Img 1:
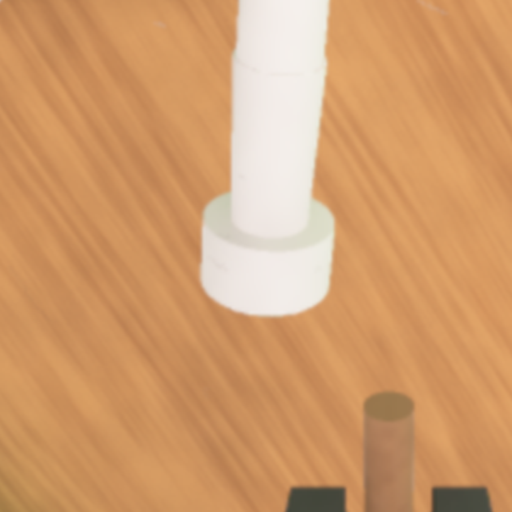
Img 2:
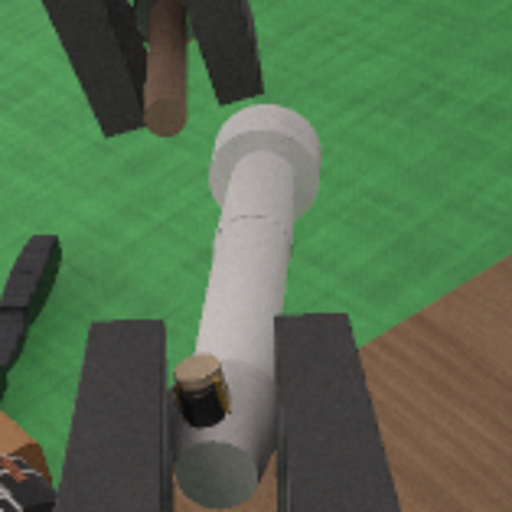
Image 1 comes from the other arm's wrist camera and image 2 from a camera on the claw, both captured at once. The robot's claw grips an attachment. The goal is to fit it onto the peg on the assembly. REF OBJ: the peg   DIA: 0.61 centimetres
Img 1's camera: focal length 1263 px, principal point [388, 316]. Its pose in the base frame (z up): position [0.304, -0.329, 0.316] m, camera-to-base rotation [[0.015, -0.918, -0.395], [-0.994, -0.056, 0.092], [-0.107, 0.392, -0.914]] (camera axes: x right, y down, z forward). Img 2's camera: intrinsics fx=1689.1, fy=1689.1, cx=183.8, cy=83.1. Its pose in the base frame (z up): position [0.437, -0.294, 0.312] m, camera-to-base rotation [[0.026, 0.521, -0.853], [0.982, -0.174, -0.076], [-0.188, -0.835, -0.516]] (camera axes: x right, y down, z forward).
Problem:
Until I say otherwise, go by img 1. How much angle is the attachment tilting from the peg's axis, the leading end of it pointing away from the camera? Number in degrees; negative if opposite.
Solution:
2
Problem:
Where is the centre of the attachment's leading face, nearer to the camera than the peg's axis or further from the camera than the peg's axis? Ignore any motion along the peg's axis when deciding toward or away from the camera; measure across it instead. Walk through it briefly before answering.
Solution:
Img 1: leading end at [265, 282], peg at [388, 406]
Img 2: leading end at [268, 152], peg at [165, 118]
Let g be the gap along the axis, d the offset away from img 1's camera, and s the offset to the right in img 1
s ≈ -13.6 mm
In img 1 it looks 13.7 mm out along the axis: 0.82 g + 0.58 d + 0.03 s = 13.7
In img 2 it looks 4.2 mm out along the axis: 0.42 g + 0.84 d + 0.34 s = 4.2
Solving: g = 15.1 mm, d = 2.9 mm
Final answer: further
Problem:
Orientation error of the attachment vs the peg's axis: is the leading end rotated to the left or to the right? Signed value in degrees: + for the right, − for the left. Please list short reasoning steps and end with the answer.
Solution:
Leading end at [265, 282]
30 mm back along its center line: [282, 23]
If it were straight, that would be at [249, 18]
The difference has a component of 32.8 px to the right
At about 10.18 px/mm, that's 32.8 / 10.18 = 3.2 mm
Its back end leans asin(3.2 / 30) = 6° that way, so its leading end points to the left
Final answer: -6
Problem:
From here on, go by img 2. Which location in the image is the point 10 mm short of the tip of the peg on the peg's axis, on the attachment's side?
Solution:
[164, 149]
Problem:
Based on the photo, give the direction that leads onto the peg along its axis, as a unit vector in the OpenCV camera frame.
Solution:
[0.00, -0.40, 0.92]
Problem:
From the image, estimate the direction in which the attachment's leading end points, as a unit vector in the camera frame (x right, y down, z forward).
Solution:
[0.11, -0.40, 0.91]
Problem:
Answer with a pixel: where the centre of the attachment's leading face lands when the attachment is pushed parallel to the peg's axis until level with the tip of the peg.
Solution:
[263, 103]
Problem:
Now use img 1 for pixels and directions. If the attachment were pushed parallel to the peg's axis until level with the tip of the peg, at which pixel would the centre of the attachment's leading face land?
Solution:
[271, 396]
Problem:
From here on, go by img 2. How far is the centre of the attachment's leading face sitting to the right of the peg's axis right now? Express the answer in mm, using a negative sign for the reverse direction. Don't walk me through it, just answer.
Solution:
13.8
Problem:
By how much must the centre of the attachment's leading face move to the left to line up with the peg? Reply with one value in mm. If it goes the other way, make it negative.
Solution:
13.8
